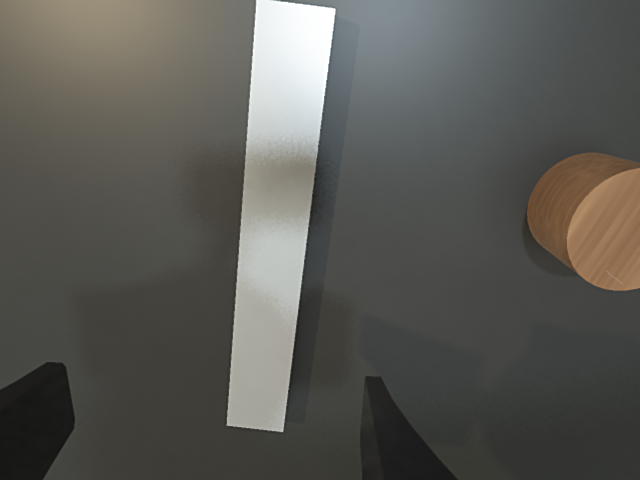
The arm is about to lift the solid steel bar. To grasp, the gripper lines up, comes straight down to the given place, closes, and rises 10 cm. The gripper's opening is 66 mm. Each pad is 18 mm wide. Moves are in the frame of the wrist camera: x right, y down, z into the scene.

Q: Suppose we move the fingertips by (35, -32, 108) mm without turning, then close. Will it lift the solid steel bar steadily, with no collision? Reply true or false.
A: false

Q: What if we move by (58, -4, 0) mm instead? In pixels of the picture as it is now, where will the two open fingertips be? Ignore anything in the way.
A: (326, 377) and (618, 390)

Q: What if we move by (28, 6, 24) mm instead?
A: (217, 386) and (454, 396)

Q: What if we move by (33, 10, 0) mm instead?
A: (216, 439) and (508, 452)

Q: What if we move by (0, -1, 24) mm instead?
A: (117, 362) and (354, 373)
